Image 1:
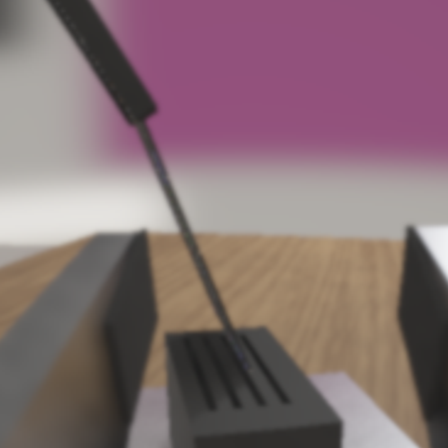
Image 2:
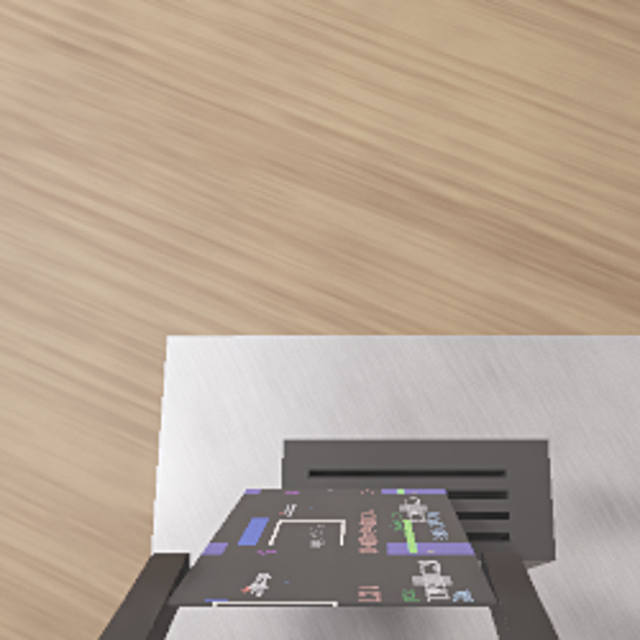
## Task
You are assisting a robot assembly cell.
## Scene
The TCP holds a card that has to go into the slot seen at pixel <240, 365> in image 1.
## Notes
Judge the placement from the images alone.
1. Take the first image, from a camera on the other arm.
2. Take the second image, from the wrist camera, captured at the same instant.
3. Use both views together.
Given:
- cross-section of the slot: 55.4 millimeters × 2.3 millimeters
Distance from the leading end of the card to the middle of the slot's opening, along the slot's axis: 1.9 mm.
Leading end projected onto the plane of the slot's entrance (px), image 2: [345, 491]
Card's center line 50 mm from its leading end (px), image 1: [164, 183]
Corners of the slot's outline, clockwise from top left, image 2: [307, 490], [507, 490], [507, 498], [307, 498]
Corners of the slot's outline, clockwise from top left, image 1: [219, 335], [226, 335], [268, 405], [258, 406]
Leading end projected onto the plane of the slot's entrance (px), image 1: [231, 345]
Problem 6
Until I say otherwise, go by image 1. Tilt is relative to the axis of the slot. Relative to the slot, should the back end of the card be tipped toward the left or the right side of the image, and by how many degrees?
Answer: Toward the right side, 21 degrees
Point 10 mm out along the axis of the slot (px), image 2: [409, 488]
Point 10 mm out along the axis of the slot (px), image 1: [239, 330]
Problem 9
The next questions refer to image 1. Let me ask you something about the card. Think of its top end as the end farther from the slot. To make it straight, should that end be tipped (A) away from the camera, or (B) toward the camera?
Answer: A
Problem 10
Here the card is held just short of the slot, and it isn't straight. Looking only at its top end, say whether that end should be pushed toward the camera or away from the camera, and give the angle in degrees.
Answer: Away from the camera, 5°
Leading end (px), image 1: [231, 339]
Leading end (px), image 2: [345, 490]
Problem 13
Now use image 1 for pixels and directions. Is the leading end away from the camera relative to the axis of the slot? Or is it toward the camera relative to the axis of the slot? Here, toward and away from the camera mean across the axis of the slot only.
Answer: Away
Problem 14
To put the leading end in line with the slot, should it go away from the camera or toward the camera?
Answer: Toward
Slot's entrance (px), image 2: [407, 494]
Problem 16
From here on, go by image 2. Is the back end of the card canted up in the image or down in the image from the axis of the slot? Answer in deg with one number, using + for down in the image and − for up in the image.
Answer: 22
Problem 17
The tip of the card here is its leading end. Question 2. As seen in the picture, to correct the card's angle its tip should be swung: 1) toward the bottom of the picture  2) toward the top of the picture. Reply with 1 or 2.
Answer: 1
